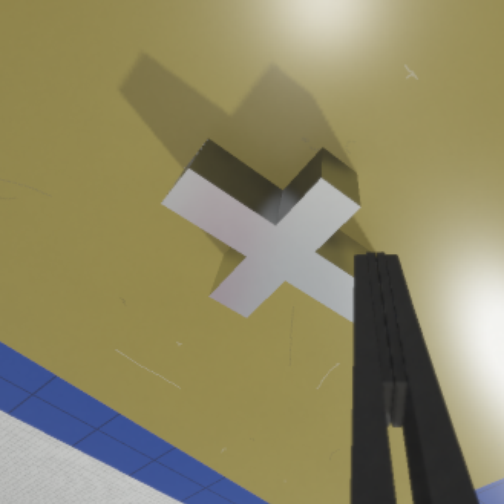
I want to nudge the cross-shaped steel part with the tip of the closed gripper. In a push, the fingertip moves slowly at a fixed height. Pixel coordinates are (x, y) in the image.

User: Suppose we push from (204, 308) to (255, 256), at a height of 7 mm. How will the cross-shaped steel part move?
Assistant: It slides along with almost no turn.
